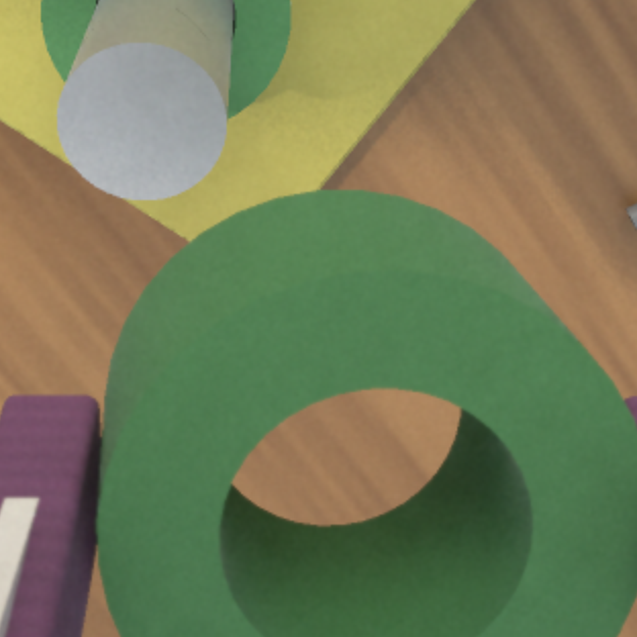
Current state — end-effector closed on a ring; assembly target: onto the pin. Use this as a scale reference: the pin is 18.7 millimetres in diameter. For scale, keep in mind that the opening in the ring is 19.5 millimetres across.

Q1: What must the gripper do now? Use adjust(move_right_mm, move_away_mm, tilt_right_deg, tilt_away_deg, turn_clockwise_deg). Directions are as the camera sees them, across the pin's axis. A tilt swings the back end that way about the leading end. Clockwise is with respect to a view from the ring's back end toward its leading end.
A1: adjust(-18.6, -3.1, -5, 10, 0)
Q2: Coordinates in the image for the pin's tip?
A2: [141, 123]
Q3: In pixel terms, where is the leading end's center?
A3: [333, 408]
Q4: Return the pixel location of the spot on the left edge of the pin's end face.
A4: [56, 118]
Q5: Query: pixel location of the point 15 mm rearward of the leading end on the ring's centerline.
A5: [368, 511]
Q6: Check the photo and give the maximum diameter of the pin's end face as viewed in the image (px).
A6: 171 px
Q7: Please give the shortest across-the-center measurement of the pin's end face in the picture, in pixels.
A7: 156 px
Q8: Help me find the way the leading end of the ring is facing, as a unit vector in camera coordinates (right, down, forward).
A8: [-0.03, -0.21, 0.98]
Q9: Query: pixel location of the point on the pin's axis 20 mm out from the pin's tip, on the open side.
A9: [123, 203]
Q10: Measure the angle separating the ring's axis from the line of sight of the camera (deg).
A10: 27°
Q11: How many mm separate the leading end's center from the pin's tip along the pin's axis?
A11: 46.5 mm
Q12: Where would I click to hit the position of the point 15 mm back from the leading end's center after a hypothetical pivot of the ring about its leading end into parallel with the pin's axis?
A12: [345, 544]
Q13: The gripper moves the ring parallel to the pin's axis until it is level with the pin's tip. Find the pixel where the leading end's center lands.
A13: [309, 159]
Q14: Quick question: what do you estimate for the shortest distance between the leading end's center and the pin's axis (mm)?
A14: 18.9 mm
